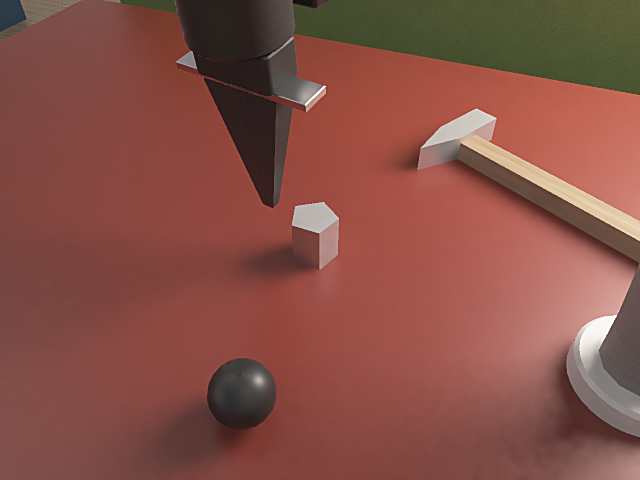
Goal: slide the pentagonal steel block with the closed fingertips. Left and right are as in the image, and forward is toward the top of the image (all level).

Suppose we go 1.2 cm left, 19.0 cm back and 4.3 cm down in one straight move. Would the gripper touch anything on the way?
Yes
